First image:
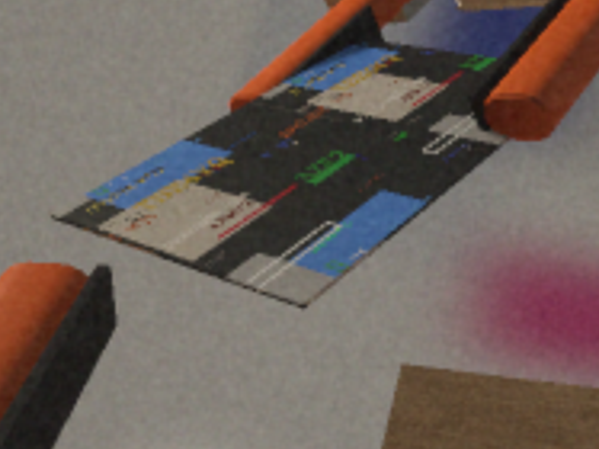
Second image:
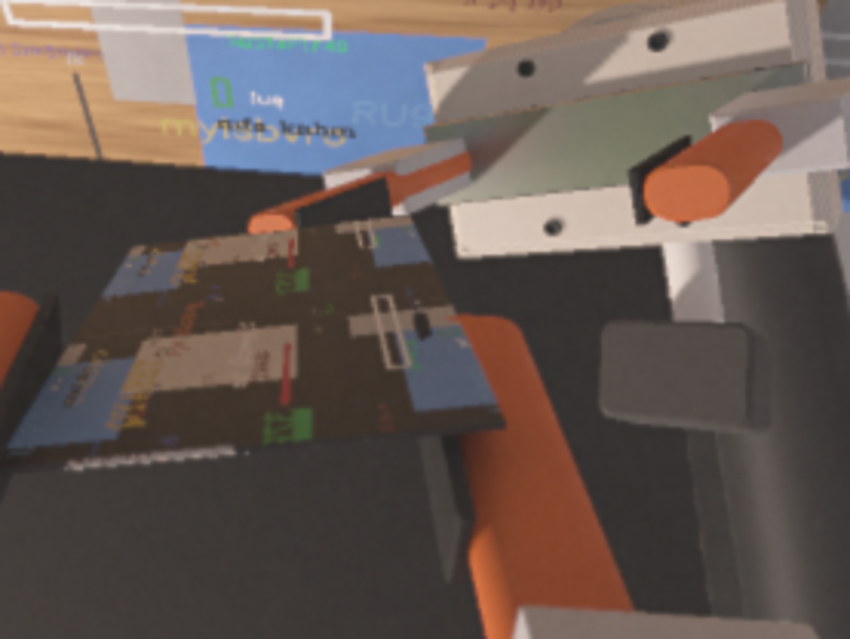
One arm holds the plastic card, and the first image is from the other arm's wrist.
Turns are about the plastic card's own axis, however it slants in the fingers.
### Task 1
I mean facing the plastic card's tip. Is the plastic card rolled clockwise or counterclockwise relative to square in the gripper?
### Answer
clockwise

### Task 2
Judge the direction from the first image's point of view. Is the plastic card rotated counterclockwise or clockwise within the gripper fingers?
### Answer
clockwise

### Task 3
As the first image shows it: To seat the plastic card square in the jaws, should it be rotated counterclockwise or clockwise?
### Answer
counterclockwise

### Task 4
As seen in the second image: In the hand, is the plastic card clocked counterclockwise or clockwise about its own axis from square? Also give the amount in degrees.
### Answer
counterclockwise, 9.8 degrees
